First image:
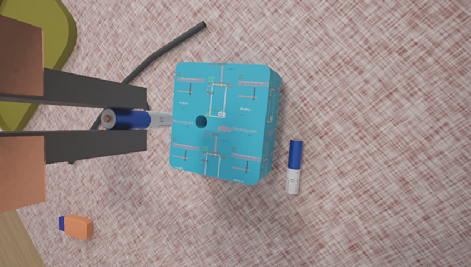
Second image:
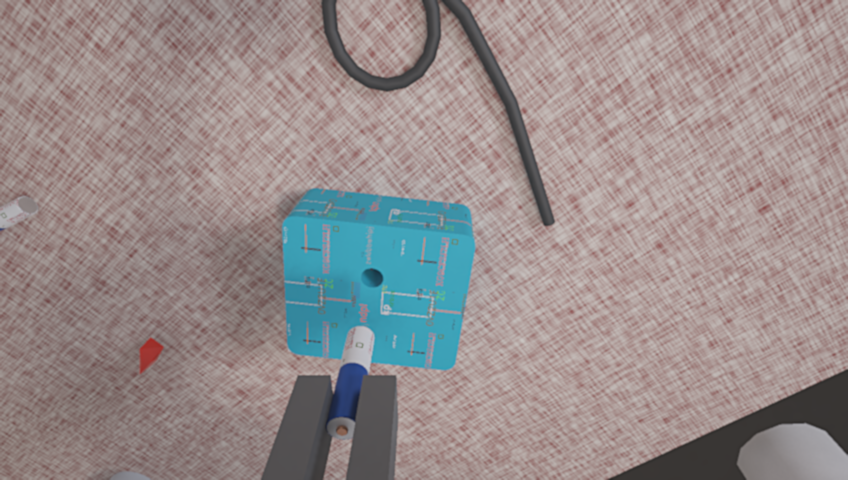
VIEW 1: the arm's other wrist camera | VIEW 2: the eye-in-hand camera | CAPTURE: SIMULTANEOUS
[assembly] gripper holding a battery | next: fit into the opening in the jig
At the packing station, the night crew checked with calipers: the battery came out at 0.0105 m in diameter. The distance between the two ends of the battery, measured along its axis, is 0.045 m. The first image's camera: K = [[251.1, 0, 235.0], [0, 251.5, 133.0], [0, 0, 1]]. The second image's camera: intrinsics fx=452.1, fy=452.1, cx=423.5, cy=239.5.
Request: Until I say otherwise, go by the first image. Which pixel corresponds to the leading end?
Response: (166,120)
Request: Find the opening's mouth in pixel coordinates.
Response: (201,121)
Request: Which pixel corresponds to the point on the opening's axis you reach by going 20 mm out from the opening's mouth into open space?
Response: (187,122)
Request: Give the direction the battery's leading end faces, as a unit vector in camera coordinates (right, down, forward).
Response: [0.37, -0.03, 0.93]
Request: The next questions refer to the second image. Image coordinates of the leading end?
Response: (360,336)
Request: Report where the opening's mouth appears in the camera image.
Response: (372,278)
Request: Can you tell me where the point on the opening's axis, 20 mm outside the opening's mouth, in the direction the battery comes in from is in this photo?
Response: (365,301)
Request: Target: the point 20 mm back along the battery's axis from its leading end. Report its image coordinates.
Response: (353,372)
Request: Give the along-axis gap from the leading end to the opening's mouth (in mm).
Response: 44 mm
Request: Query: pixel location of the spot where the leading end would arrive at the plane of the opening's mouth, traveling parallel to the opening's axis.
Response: (376,278)
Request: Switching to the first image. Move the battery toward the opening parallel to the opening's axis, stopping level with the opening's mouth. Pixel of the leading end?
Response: (201,119)
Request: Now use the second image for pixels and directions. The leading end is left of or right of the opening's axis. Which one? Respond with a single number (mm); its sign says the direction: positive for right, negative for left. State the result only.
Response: 2
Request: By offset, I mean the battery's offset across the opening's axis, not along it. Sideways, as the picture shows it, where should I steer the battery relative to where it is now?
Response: Further left
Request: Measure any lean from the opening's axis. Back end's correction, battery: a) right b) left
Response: b
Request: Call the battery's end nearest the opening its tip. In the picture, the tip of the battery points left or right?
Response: left
